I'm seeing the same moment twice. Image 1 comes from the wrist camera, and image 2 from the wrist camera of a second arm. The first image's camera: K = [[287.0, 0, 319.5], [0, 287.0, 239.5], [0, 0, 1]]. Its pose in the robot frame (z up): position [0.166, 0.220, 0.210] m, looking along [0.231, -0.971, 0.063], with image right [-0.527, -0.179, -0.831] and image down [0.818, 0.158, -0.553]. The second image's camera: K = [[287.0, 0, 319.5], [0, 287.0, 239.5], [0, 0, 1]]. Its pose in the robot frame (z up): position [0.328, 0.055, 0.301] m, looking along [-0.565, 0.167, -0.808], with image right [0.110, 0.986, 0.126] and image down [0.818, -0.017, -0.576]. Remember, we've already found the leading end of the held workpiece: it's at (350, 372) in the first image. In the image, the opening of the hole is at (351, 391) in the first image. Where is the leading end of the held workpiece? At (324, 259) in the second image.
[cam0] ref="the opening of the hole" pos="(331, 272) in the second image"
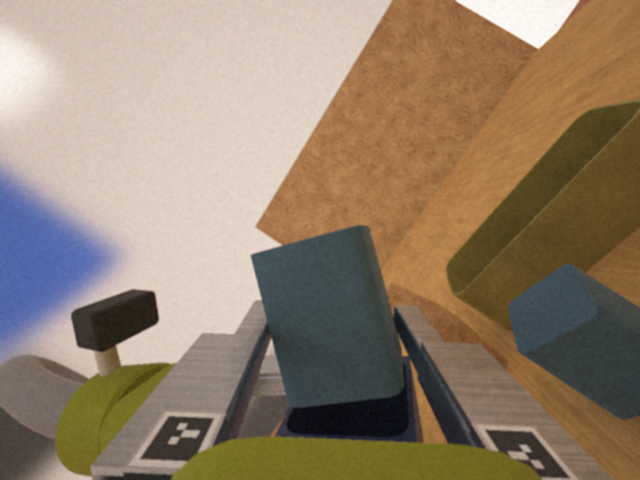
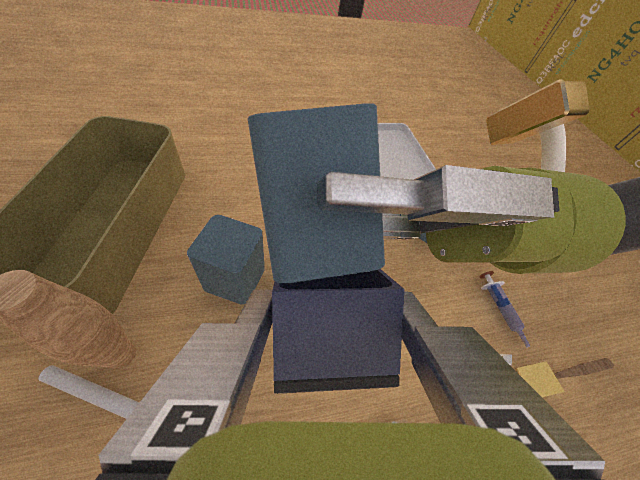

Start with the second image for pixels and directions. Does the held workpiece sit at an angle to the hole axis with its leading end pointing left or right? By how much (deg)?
Right, 6 degrees
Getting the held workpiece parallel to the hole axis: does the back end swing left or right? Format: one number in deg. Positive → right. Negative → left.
6
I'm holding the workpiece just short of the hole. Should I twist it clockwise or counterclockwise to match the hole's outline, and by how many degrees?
Clockwise, 2 degrees.
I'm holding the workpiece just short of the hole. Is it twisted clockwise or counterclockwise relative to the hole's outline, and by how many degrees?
Counterclockwise, 2 degrees.
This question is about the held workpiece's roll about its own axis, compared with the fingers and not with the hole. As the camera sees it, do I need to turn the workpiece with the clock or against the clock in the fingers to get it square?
against
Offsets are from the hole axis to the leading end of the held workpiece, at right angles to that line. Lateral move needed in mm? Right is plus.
4.0 mm
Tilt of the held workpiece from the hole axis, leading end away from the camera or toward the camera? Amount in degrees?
Away, 6 degrees
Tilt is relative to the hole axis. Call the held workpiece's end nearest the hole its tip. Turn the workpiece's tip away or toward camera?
toward
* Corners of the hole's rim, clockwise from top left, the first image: (314, 361), (405, 358), (409, 438), (281, 433)
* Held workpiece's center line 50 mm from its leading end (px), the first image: (325, 279)
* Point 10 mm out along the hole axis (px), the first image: (347, 373)
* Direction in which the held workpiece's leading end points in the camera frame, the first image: [0.25, 0.97, -0.03]
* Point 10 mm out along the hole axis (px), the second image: (331, 255)
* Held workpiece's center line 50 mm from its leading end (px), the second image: (313, 165)
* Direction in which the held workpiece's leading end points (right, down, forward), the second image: [0.11, 0.96, 0.26]
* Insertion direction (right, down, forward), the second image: [-0.01, 0.99, 0.15]
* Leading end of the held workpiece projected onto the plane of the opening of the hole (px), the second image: (323, 272)
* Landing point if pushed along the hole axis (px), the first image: (352, 386)
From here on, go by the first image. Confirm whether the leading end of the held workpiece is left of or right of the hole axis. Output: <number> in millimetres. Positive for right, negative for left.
1.4
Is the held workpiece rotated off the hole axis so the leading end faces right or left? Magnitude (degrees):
Right, 3 degrees
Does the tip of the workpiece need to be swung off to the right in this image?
No.
